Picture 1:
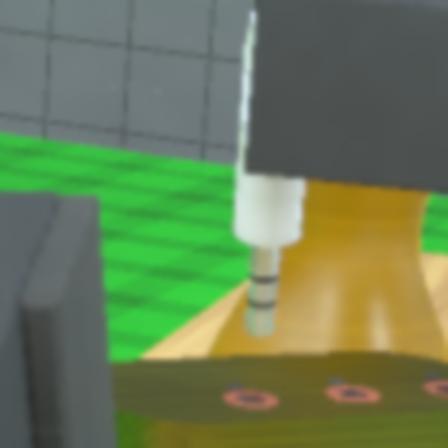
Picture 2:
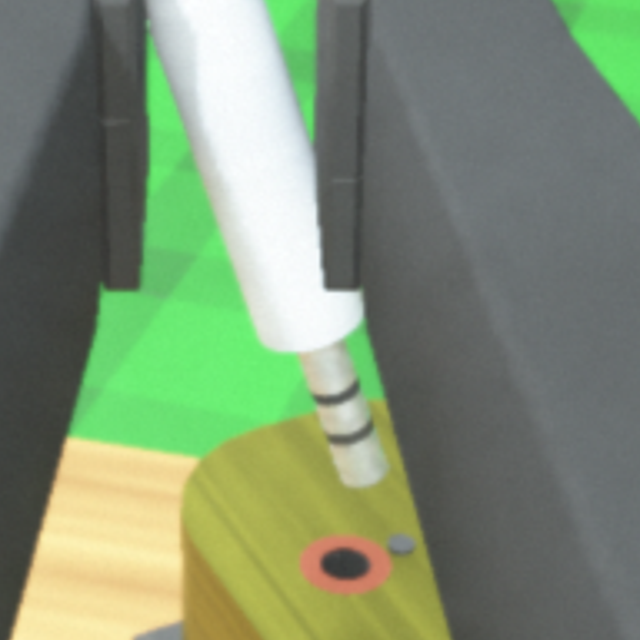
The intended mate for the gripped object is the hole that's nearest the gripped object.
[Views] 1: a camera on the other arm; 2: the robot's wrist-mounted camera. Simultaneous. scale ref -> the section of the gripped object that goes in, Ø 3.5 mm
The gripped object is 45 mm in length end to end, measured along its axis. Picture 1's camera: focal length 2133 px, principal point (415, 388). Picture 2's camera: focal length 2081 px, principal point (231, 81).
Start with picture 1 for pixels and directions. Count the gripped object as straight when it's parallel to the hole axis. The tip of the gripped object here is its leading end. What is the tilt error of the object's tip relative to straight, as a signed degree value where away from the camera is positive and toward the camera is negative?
+17°
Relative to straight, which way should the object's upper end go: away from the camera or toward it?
Its upper end should go away from the camera.
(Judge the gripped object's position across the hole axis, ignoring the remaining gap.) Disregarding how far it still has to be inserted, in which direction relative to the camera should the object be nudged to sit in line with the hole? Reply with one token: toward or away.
toward
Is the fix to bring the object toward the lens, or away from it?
Toward the lens, 1.3 mm.
